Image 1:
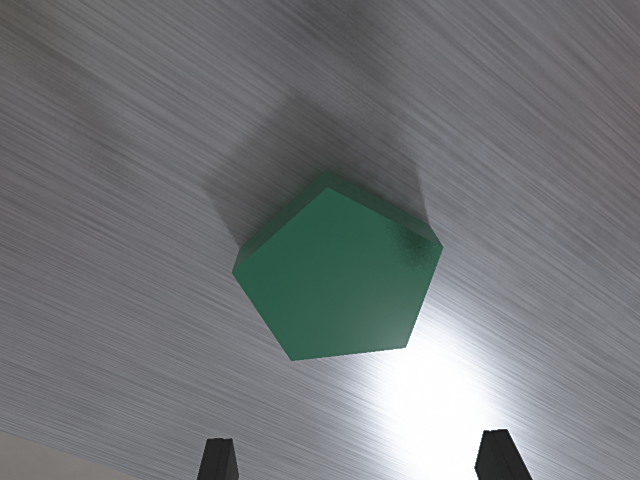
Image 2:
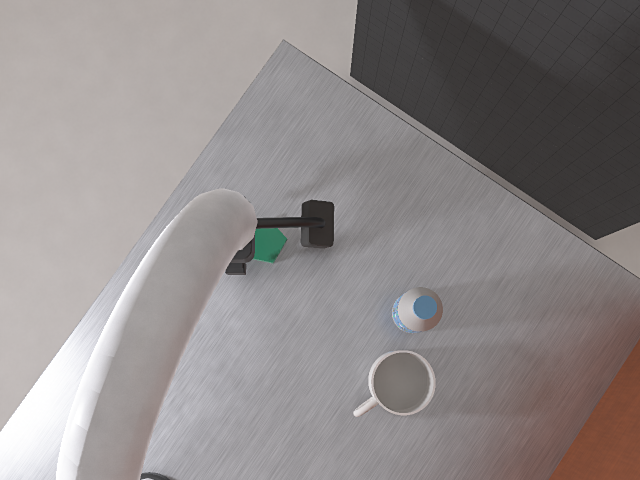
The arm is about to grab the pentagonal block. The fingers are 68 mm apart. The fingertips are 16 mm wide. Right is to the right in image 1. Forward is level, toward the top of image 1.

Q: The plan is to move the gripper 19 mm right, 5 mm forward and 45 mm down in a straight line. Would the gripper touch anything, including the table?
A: Yes.
